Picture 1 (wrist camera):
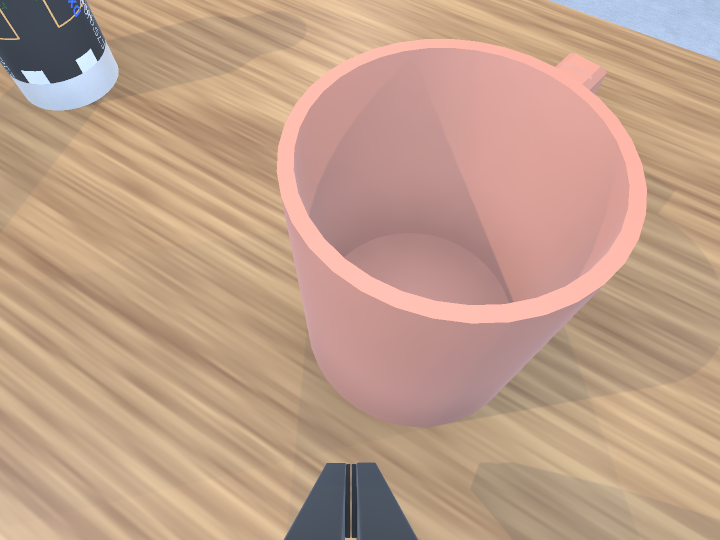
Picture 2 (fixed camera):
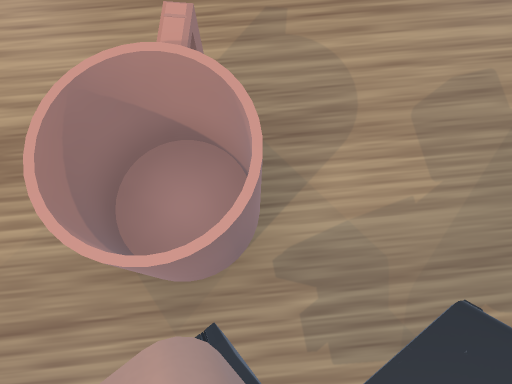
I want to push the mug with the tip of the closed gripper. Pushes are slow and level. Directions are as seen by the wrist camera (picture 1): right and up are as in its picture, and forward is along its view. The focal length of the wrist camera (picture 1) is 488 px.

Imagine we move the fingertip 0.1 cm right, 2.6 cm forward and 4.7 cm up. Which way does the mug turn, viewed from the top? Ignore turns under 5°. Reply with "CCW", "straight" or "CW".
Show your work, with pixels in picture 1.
The push goes from (351, 479) to (355, 261).
In picture 1, it goes mostly up.
The center of mass is at (439, 256). Projected to the push's height, it's at (448, 230).
The push's line passes left of the center of mass.
Pushing up, left of the center of mass, turns it clockwise.
Answer: CW

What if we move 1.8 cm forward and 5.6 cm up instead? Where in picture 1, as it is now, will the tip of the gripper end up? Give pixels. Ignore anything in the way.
(352, 225)

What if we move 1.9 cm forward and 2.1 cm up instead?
(352, 365)

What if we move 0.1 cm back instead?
(351, 481)

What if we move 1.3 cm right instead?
(412, 479)

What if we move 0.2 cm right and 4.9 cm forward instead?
(359, 414)

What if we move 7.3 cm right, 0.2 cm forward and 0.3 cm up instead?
(685, 463)

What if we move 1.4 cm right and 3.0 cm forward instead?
(404, 432)
